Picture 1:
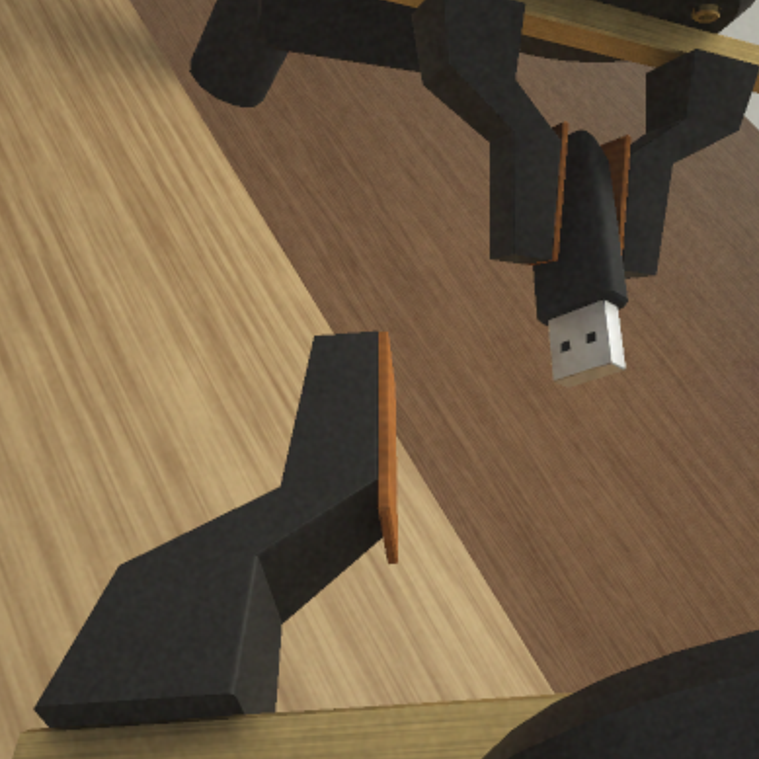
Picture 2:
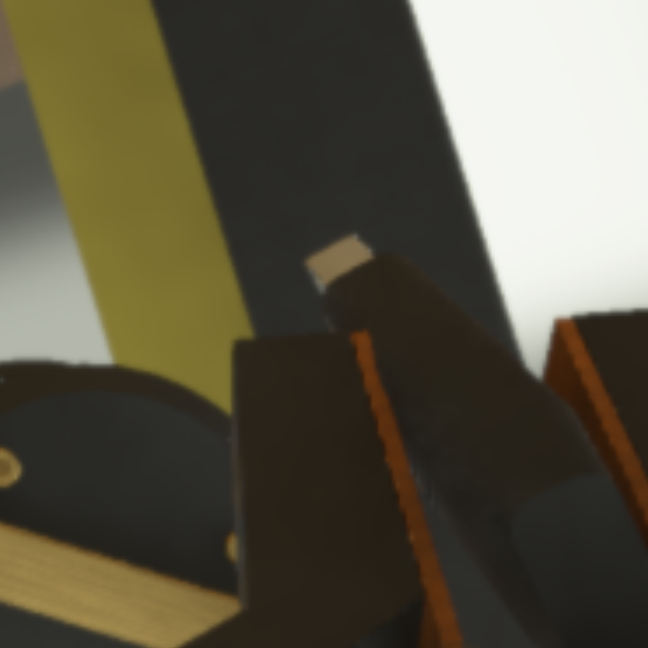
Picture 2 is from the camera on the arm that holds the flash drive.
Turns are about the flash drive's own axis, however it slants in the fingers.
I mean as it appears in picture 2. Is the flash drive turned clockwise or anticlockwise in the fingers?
Anticlockwise
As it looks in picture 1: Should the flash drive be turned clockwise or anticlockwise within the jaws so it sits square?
Anticlockwise
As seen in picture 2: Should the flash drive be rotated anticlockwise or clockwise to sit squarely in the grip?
Clockwise
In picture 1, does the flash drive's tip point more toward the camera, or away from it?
Toward
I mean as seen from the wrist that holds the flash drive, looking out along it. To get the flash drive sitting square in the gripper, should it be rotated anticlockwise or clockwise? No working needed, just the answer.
Clockwise
